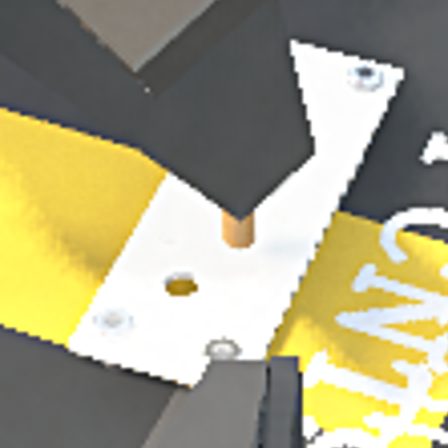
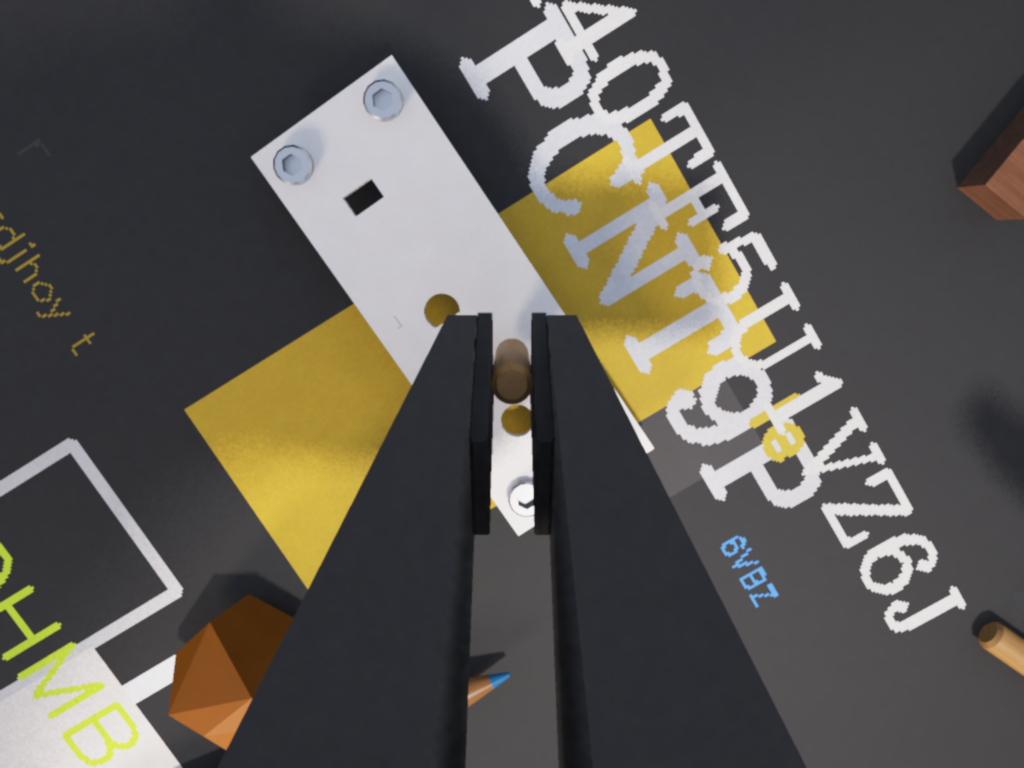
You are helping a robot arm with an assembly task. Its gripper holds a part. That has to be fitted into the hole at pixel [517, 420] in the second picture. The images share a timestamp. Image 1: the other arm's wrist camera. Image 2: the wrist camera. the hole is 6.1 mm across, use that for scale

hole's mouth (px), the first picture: (181, 284)
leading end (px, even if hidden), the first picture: (239, 240)
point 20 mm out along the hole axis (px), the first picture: (174, 199)
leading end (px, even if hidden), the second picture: (511, 354)
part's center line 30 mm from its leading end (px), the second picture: (511, 380)
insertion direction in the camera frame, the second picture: [0.00, -0.17, 0.99]
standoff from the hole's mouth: 2.3 mm
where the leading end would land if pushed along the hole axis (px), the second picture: (512, 352)
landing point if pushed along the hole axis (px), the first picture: (240, 249)
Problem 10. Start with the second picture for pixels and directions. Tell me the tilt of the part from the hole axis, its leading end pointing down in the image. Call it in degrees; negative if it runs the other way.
1
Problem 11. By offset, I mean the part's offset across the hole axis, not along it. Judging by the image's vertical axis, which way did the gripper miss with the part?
Up
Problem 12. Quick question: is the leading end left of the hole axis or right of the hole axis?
left
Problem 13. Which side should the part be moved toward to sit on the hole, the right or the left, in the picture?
right
